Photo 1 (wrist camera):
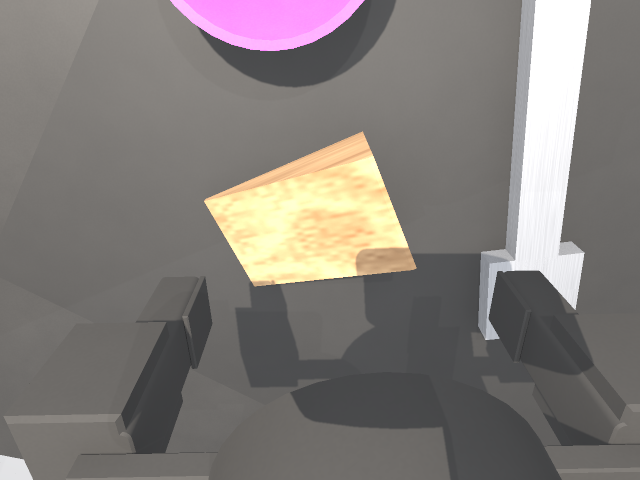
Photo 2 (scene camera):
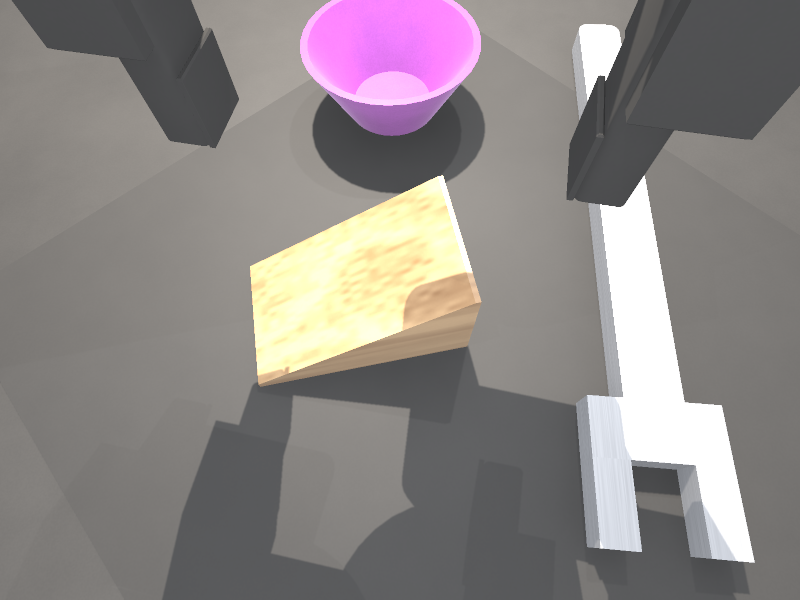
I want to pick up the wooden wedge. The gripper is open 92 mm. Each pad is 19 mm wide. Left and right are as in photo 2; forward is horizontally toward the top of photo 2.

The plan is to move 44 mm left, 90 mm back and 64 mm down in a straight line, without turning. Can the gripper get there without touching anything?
Yes
